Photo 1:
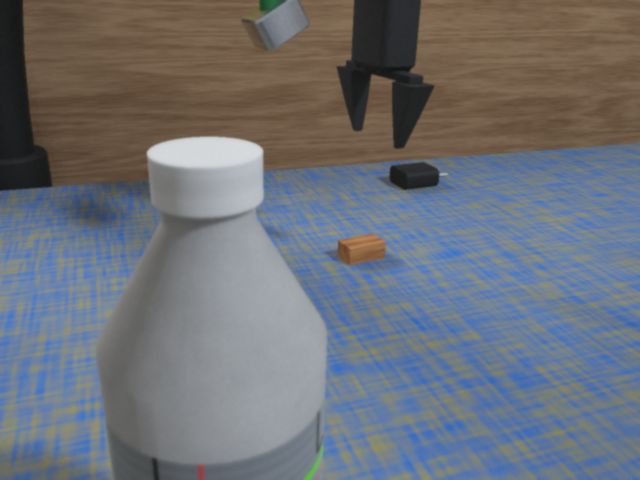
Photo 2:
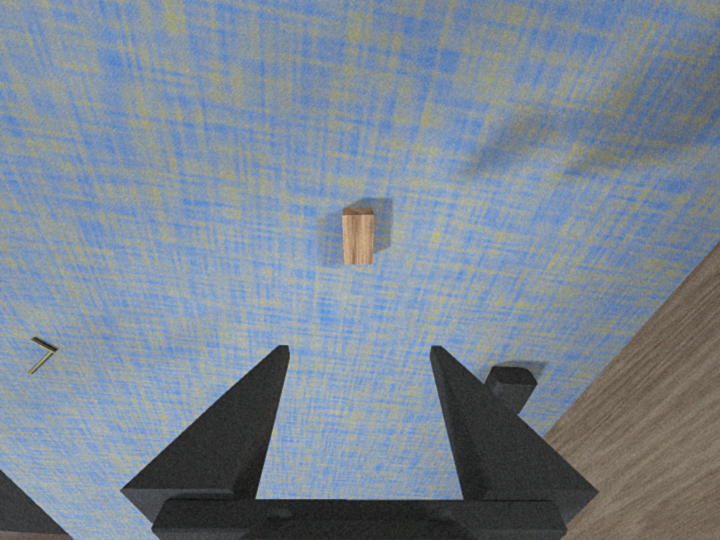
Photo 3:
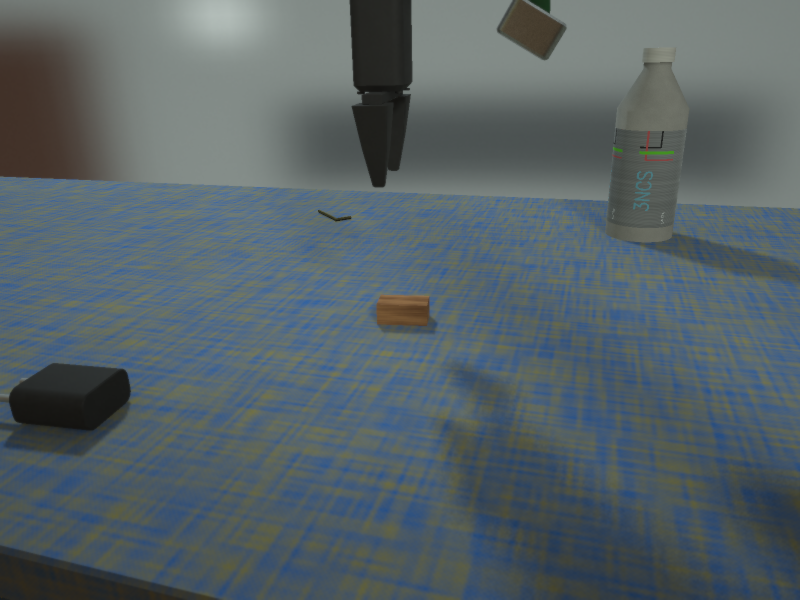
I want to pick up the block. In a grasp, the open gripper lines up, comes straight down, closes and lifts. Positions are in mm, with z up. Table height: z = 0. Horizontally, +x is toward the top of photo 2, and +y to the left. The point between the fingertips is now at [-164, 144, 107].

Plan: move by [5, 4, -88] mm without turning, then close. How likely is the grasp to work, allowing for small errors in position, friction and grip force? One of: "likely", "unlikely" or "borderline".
unlikely

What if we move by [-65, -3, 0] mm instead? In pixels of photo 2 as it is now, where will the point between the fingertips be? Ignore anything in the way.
[364, 436]

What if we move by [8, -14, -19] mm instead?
[389, 306]
